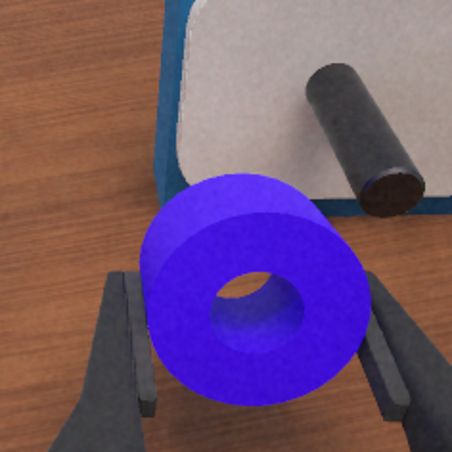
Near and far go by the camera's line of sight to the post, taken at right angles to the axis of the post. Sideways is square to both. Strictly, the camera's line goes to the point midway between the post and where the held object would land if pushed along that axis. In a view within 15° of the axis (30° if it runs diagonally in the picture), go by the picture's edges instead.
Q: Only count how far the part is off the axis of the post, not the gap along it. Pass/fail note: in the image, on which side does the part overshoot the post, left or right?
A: Left

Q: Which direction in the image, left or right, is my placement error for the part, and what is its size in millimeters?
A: Left, 24.6 mm

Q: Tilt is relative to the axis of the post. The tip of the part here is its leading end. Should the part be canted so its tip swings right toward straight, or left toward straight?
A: Right

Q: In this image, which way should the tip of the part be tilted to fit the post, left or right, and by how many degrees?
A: Right, 5.9 degrees

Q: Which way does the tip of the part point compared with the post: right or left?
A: Left

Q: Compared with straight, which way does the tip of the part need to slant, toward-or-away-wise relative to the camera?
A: Toward the camera
